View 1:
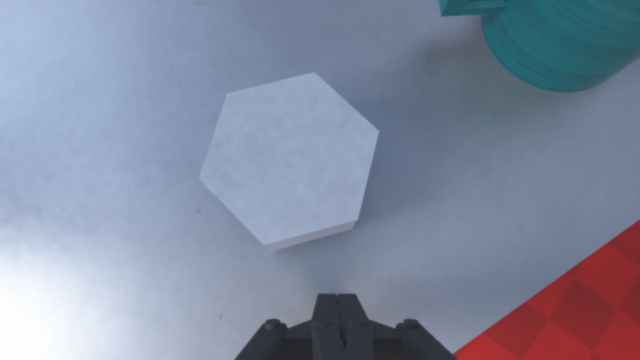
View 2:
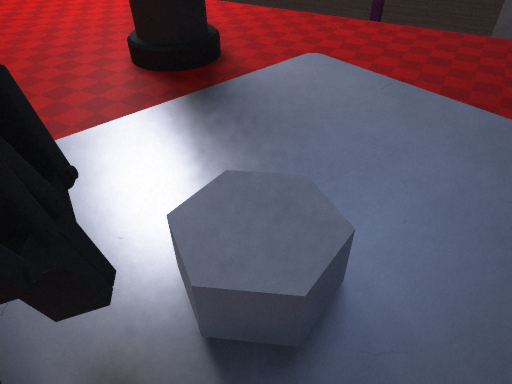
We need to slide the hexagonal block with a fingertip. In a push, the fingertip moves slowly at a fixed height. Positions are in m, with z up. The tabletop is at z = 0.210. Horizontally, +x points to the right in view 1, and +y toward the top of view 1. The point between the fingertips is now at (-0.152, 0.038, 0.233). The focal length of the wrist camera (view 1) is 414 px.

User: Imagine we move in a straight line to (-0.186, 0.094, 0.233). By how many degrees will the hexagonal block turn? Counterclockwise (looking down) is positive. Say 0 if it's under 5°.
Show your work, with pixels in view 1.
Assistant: The push goes from (336, 319) to (253, 175).
In view 1, it goes mostly up.
The center of mass is at (292, 165). Projected to the push's height, it's at (291, 160).
The push's line passes left of the center of mass.
Pushing up, left of the center of mass, turns it clockwise.
Answer: -33

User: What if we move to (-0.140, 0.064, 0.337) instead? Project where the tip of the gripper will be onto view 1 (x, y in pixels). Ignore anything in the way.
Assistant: (447, 203)

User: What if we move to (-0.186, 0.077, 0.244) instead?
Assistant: (248, 214)

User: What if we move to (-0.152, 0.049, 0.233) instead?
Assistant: (336, 291)
